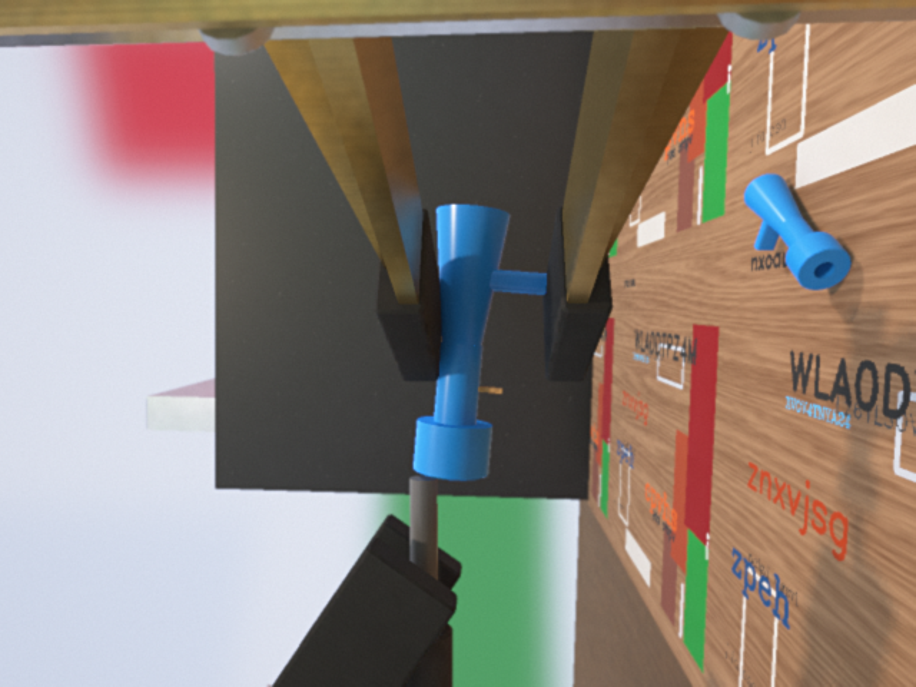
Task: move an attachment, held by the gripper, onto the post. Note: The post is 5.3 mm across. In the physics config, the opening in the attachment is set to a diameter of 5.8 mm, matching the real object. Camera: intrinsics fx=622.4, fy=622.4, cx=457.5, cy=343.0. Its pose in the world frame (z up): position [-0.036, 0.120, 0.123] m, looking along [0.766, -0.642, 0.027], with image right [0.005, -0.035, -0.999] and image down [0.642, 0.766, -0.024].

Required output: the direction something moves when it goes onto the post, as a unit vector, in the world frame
[0.63, 0.78, -0.03]
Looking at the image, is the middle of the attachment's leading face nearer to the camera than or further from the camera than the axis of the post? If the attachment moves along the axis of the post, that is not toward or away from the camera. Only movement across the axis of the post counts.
Further
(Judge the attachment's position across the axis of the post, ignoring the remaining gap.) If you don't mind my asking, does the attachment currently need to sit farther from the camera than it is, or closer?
closer
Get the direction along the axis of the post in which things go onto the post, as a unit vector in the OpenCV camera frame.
[0.00, 1.00, -0.02]
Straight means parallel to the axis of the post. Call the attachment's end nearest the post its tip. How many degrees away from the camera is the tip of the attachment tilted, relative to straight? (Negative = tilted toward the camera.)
2°
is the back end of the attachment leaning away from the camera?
no
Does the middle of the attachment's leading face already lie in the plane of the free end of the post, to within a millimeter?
Yes
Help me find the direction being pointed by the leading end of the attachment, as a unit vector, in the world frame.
[0.65, 0.75, 0.06]
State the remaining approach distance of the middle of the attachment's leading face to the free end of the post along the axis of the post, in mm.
1 mm
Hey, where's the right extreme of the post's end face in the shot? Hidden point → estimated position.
(437, 478)
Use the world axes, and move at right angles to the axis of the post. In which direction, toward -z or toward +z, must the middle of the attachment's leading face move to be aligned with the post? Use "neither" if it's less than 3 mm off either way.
+z
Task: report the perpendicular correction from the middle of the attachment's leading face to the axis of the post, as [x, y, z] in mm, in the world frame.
[-2.1, 1.8, 5.1]
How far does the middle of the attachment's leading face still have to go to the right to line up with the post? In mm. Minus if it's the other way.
-5
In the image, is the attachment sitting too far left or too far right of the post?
Right
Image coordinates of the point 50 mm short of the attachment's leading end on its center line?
(473, 217)
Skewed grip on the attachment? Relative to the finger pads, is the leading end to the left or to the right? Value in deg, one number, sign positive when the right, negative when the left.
-5
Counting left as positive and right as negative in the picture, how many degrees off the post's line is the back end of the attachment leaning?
-5°
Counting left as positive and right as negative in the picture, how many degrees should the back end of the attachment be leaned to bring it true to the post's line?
5°
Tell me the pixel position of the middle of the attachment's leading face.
(450, 471)
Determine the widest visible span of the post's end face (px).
28 px
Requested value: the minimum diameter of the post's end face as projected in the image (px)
5 px
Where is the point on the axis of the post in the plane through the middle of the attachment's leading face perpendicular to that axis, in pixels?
(423, 474)
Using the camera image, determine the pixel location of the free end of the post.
(423, 478)
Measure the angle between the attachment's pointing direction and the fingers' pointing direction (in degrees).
67°
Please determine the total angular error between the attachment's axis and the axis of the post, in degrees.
5°
